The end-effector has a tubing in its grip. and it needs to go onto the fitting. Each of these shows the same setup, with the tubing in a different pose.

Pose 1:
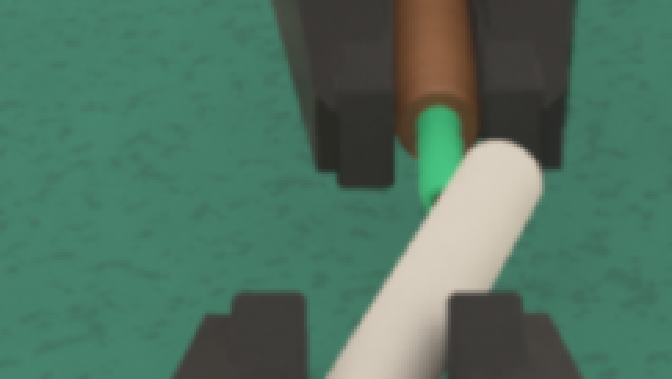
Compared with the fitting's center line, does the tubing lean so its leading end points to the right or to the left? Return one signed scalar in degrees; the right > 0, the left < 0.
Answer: 19
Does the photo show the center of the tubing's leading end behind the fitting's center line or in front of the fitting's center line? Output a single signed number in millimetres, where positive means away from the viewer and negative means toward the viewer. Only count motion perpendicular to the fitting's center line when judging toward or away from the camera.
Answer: -4.3
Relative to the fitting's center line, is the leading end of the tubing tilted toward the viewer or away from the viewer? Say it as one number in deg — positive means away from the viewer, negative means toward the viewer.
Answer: 0
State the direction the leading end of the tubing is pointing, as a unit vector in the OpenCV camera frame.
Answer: [0.32, -0.41, 0.86]
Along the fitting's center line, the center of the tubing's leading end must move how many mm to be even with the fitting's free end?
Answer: 3.8 mm

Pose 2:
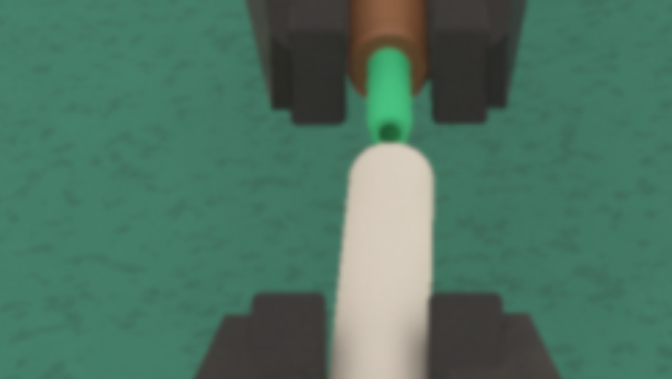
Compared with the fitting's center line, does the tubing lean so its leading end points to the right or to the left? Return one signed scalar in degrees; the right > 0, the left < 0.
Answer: 2
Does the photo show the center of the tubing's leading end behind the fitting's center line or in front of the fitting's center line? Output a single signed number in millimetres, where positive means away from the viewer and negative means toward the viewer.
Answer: -1.1
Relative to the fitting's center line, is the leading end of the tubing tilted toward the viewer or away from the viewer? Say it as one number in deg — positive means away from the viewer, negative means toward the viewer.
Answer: -1
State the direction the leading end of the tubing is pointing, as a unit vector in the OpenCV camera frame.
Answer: [0.03, -0.40, 0.92]
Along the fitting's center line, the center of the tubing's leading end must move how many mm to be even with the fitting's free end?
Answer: 13.6 mm

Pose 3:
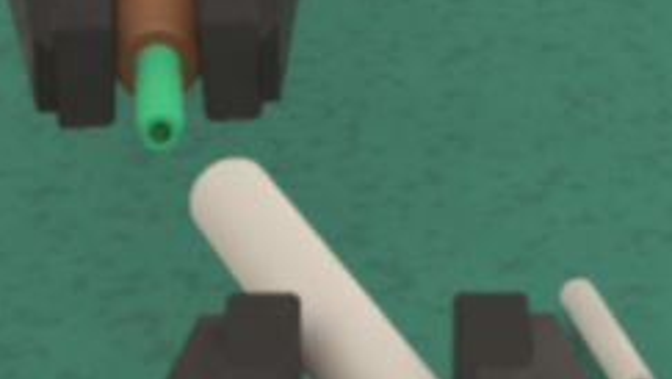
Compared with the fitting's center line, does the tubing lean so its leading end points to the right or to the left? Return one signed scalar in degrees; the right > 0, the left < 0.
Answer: -16
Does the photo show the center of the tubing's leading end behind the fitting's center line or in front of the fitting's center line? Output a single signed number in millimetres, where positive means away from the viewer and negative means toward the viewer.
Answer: 2.7
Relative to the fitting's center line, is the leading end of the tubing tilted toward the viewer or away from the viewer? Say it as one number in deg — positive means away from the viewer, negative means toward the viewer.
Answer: -1
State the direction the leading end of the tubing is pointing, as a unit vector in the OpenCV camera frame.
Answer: [-0.38, -0.35, 0.85]
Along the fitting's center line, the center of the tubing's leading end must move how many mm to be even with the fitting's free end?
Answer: 10.7 mm

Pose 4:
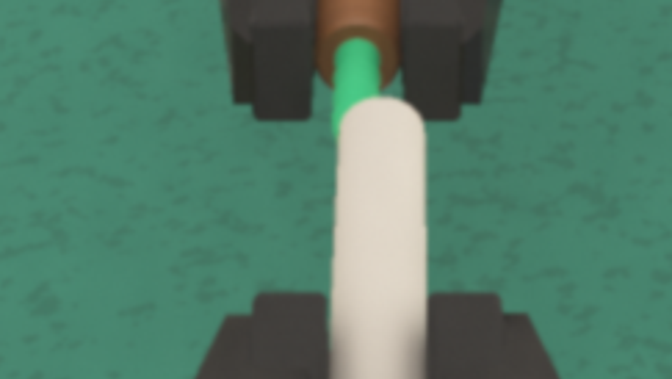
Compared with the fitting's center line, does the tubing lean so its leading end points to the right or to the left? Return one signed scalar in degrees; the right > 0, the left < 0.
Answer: 0
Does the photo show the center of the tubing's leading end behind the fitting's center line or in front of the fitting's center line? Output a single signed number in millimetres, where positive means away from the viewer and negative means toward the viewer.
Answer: -2.8
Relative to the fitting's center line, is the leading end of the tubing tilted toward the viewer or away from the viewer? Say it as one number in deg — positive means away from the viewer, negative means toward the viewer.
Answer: -7
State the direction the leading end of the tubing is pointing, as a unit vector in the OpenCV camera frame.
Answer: [0.01, -0.56, 0.83]
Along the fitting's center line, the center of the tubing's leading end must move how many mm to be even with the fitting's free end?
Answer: 3.1 mm

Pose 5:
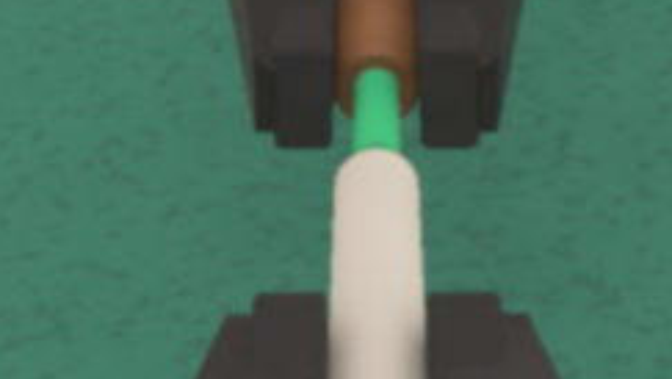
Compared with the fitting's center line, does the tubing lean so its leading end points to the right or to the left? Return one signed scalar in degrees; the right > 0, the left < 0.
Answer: 0
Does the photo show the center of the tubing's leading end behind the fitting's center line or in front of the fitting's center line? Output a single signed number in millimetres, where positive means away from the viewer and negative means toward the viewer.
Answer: 0.2
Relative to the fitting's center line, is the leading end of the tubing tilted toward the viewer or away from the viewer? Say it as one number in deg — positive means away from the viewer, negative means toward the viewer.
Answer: 0
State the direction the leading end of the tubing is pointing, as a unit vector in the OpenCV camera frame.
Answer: [-0.01, -0.38, 0.92]
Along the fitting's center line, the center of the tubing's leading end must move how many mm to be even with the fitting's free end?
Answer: 5.8 mm

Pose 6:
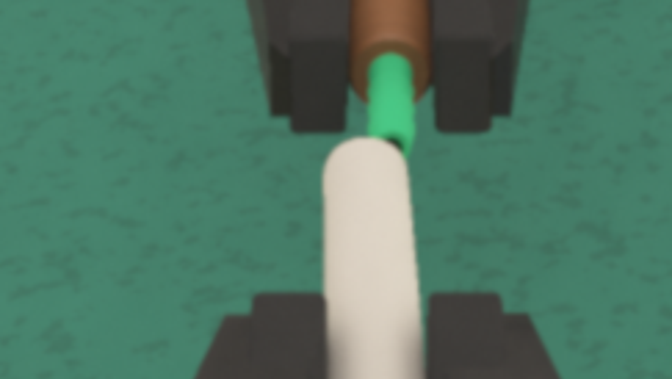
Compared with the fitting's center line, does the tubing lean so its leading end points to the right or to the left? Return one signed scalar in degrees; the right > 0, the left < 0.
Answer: -2
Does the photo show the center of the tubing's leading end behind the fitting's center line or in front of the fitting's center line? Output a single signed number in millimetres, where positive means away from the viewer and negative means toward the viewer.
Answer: -1.5
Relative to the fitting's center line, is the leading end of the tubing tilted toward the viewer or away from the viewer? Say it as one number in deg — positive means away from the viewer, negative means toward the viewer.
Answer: 0
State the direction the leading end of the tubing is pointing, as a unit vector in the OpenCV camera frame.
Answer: [-0.03, -0.42, 0.91]
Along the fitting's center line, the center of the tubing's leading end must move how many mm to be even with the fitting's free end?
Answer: 8.4 mm

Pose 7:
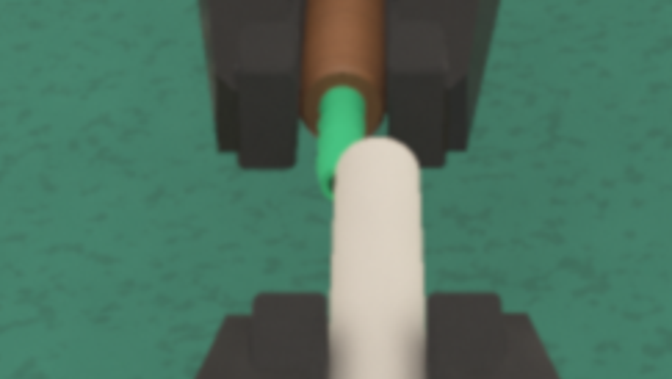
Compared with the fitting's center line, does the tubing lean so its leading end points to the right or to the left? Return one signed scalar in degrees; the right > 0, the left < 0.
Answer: 0
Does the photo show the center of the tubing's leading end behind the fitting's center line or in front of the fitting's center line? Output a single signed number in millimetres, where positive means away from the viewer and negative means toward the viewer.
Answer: -1.4
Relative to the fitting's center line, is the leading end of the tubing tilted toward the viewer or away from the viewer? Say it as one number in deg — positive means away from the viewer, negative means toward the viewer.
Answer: -1
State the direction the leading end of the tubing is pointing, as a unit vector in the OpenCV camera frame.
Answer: [0.00, -0.42, 0.91]
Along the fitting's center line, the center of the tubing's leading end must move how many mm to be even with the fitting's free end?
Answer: 0.2 mm

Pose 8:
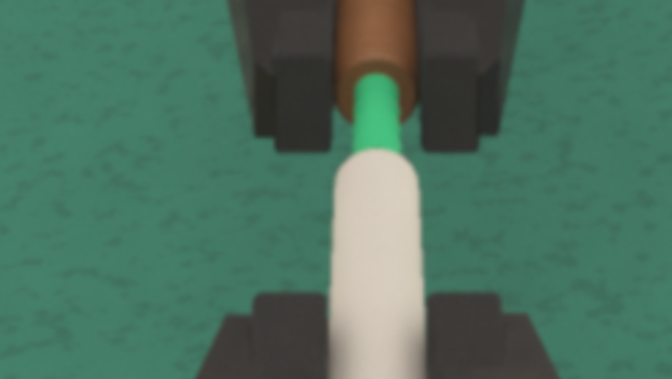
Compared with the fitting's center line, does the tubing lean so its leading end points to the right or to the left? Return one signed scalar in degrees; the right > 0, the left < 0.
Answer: 0
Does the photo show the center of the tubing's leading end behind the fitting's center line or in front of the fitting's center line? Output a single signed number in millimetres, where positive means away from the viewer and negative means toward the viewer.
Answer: 0.0
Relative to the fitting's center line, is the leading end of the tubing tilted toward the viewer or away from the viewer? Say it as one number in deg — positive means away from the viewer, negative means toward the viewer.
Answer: 0
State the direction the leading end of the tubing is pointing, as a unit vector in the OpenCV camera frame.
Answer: [-0.01, -0.38, 0.92]
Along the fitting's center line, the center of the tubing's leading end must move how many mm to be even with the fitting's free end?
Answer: 5.0 mm
